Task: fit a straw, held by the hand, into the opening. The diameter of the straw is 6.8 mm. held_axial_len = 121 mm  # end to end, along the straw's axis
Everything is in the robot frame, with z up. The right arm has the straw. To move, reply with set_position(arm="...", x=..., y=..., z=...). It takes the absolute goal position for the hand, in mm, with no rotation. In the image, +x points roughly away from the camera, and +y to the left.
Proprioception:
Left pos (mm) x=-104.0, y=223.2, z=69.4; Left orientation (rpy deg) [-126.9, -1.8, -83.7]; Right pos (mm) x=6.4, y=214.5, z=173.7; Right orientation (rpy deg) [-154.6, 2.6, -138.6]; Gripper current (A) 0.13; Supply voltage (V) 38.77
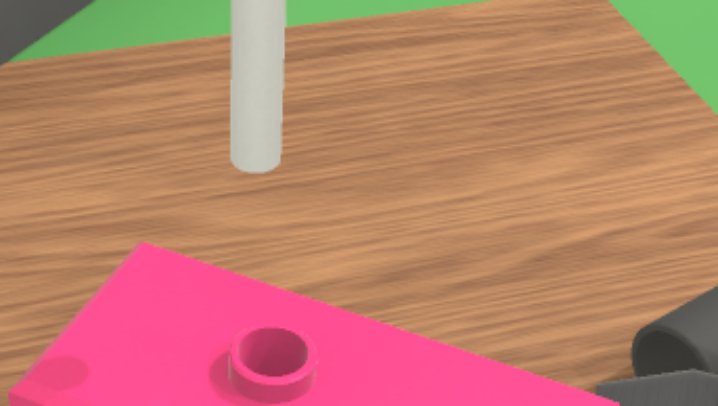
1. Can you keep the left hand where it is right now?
set_position(arm="left", x=-104.0, y=223.2, z=69.4)
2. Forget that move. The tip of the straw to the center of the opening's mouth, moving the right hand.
set_position(arm="right", x=-1.2, y=209.9, z=145.8)
